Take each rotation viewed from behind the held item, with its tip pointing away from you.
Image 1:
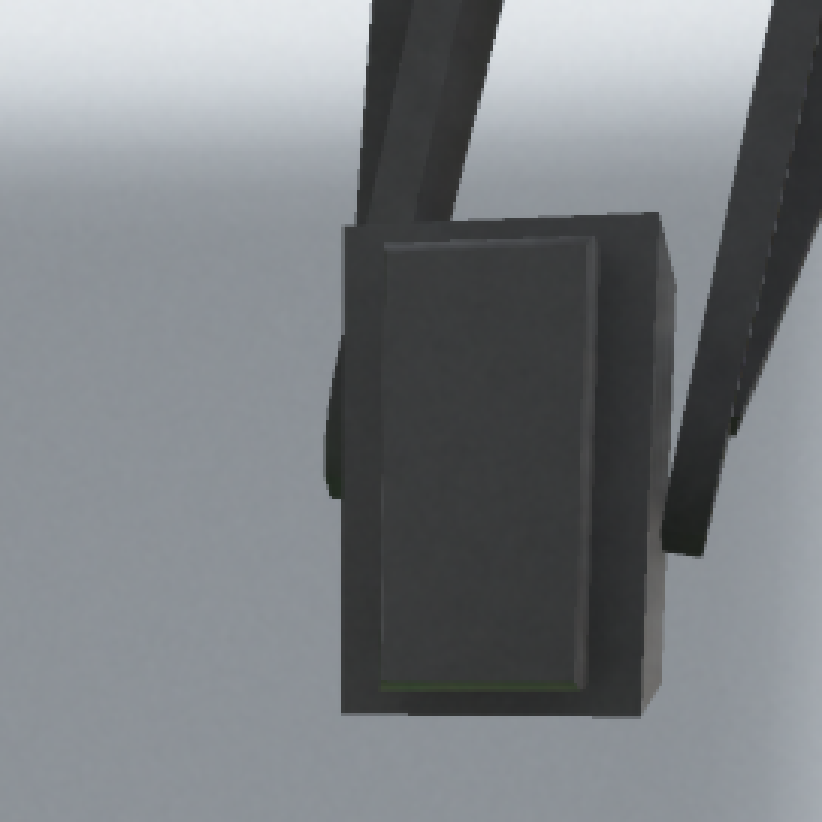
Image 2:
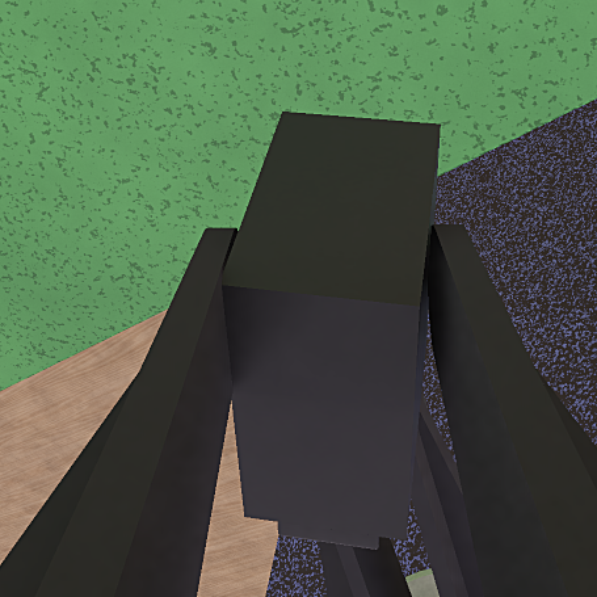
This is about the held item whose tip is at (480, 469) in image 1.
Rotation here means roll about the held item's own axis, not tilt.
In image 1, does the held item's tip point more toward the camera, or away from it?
toward
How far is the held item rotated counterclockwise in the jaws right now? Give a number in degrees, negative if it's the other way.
-10
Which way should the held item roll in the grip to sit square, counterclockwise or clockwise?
counterclockwise
